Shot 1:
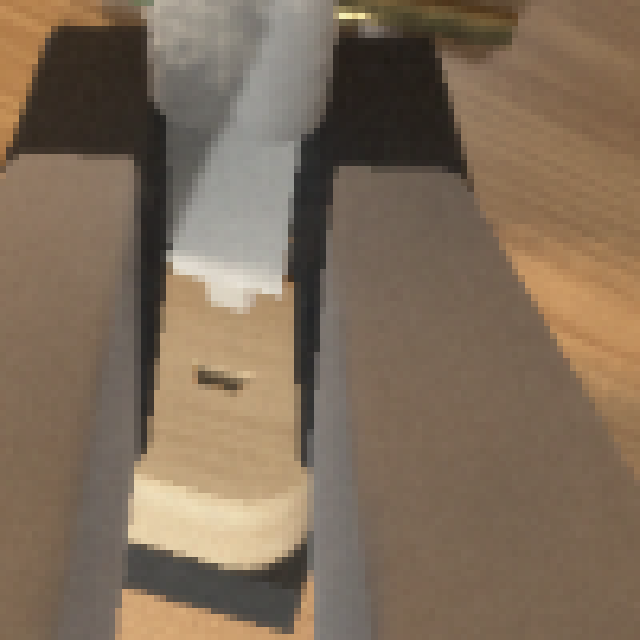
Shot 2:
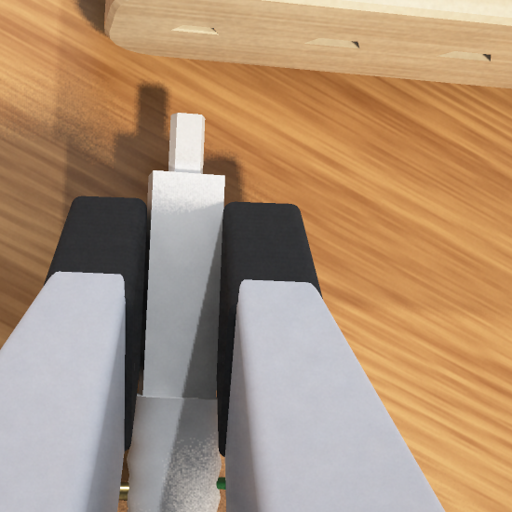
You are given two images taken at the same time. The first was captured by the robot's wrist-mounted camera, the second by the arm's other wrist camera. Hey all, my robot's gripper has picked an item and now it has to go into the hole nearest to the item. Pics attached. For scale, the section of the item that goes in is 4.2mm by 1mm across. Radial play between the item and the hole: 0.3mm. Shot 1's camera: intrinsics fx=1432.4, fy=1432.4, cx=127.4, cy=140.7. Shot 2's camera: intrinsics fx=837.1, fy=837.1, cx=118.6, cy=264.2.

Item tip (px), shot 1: [229, 301]
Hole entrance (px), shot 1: [220, 379]
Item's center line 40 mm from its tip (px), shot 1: [241, 21]
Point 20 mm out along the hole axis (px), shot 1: [223, 283]
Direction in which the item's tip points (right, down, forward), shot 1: [0.04, 0.49, 0.87]
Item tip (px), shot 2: [188, 114]
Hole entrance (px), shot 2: [196, 29]
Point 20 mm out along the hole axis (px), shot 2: [189, 200]
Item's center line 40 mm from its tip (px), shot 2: [174, 456]
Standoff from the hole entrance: 9 mm
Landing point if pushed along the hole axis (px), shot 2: [192, 39]
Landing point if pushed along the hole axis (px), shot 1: [227, 344]

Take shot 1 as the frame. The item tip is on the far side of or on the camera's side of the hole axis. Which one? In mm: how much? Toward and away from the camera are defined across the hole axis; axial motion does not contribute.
Far side, 3 mm

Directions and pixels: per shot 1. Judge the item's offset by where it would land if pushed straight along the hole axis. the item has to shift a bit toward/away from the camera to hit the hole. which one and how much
toward, 3 mm

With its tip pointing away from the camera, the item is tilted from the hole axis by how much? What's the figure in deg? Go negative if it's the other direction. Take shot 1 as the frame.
0
